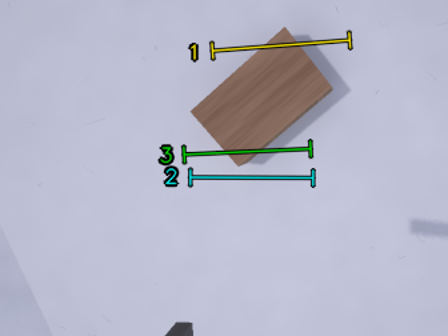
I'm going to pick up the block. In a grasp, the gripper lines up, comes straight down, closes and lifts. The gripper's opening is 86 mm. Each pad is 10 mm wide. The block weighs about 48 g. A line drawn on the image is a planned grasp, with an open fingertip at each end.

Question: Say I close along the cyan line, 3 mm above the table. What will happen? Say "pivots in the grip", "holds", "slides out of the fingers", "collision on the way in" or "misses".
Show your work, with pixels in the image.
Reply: Open fingertips: (190, 177) and (313, 177)
Way in: clear.
Between the pads: nothing. They close 5 mm to the side of it.
Answer: misses
